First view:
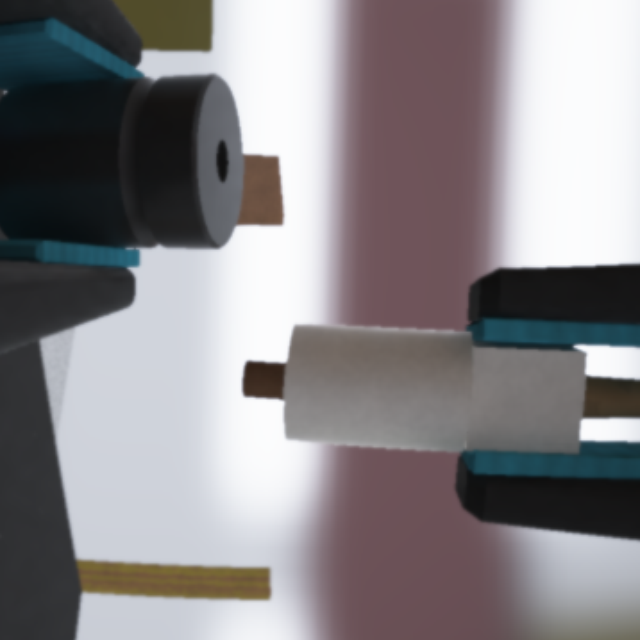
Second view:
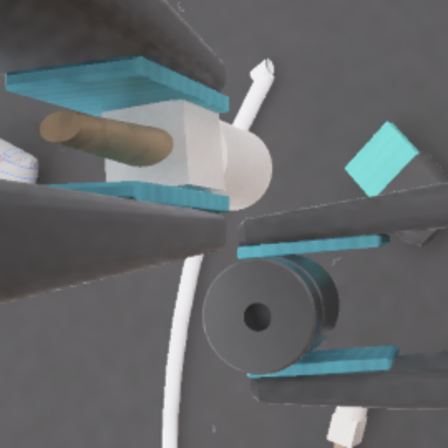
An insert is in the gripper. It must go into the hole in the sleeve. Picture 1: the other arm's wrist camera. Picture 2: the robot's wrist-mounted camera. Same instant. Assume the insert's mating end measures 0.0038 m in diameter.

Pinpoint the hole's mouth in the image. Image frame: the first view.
(222,161)
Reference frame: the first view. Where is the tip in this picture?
(244,378)
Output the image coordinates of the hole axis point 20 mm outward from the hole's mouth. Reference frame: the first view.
(425,159)
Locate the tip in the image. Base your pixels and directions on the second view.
(244,172)
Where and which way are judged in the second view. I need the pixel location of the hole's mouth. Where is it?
(257,317)
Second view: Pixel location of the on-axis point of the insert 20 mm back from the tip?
(188,158)
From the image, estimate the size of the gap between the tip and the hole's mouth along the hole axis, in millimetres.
3.1 mm
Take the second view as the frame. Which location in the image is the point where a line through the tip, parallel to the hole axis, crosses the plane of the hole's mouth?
(250,173)
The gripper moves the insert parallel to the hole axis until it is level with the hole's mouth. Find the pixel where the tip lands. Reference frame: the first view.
(214,376)
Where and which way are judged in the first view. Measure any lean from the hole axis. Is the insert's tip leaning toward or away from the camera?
It's leaning toward the camera.
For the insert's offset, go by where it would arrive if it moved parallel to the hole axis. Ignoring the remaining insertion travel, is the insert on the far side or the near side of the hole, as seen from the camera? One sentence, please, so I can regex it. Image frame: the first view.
It is on the near side.
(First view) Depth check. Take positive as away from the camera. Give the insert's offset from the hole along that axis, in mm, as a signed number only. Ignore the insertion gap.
-0.9
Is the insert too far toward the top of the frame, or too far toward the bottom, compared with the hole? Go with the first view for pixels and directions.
Too far toward the bottom
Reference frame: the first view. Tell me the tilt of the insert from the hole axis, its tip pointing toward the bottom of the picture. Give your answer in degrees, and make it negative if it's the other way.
-1
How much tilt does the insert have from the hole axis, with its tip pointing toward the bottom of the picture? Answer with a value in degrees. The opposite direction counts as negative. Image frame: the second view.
1
